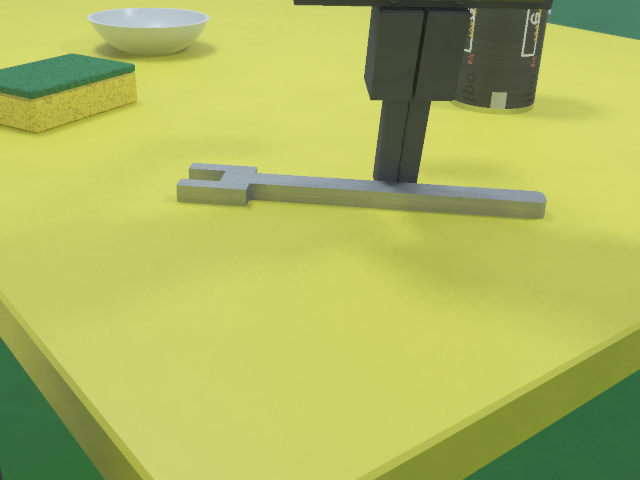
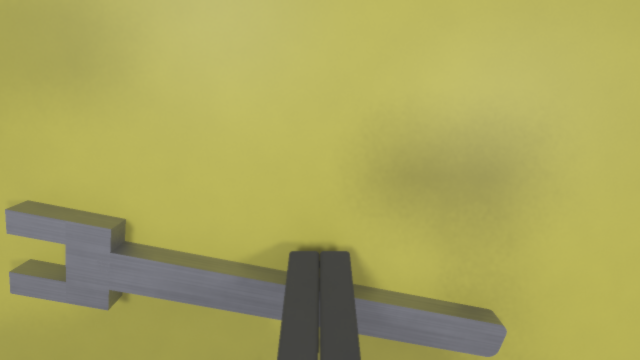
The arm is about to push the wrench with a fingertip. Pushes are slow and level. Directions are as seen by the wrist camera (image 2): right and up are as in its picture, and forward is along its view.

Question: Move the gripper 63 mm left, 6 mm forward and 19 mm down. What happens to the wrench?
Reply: It slides along with almost no turn.

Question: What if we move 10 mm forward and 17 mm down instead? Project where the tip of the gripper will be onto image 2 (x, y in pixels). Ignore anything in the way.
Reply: (319, 294)
